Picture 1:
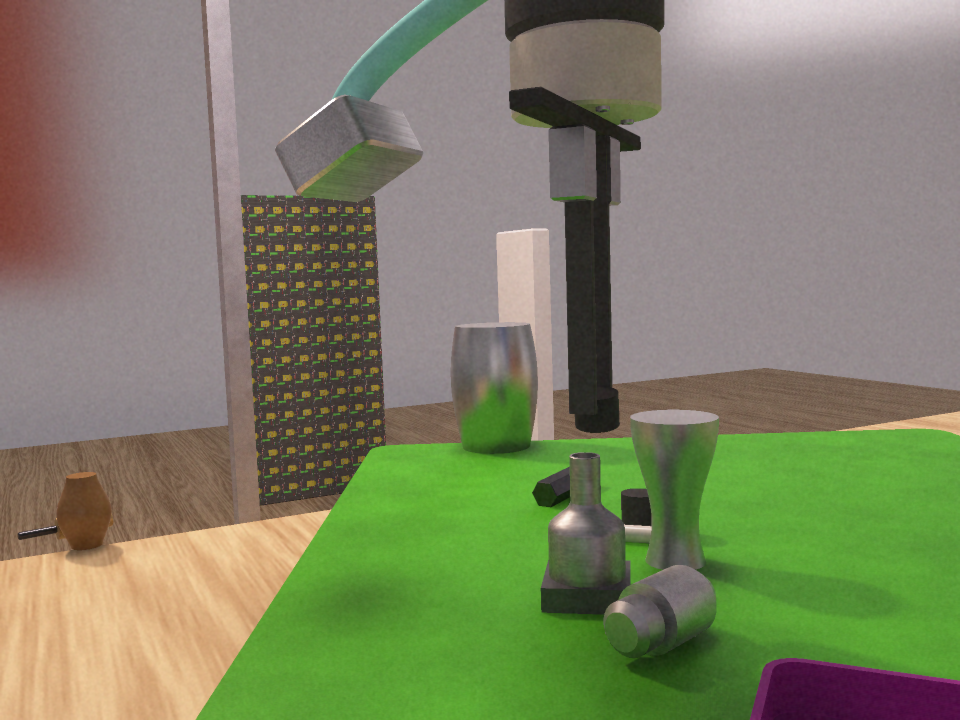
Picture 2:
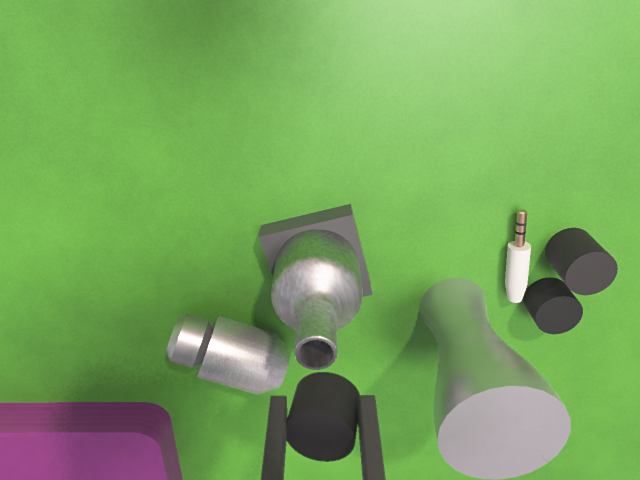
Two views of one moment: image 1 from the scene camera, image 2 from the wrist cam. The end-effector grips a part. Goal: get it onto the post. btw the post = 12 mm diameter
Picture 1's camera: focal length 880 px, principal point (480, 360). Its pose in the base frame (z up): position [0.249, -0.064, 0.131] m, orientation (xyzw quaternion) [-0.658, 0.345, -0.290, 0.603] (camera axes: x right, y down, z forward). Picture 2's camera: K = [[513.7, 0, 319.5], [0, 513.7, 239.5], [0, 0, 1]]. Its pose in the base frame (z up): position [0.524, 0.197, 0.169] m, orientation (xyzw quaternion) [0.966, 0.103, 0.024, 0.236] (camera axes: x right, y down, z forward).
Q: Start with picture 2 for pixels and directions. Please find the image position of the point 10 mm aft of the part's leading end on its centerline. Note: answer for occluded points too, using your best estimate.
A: (321, 426)
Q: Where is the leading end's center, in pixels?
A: (328, 396)
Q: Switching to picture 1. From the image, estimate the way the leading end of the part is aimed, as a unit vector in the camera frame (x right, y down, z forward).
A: [0.08, 0.96, 0.26]
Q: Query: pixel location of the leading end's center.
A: (597, 425)
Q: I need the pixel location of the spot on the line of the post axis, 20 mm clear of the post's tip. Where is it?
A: (583, 404)
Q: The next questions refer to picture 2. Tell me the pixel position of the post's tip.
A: (316, 354)
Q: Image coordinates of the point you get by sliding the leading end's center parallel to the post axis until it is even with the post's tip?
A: (327, 366)
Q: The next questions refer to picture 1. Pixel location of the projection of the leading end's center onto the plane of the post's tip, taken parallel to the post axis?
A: (598, 454)
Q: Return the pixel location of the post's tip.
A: (584, 455)
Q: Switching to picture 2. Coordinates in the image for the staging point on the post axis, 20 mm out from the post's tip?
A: (315, 408)
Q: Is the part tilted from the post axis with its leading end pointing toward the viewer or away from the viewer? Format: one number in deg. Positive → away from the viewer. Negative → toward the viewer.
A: -1
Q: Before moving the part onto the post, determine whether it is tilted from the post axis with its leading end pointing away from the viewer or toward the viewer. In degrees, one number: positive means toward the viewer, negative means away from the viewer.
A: 1
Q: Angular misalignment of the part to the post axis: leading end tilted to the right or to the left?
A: Right
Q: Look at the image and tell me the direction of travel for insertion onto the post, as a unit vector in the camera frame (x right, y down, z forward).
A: [0.00, -0.46, 0.89]
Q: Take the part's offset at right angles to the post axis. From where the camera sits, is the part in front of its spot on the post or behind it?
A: behind
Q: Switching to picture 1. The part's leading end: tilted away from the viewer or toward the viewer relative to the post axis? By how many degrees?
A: 10° away
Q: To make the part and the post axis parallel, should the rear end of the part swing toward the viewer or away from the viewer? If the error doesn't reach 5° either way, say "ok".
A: Away
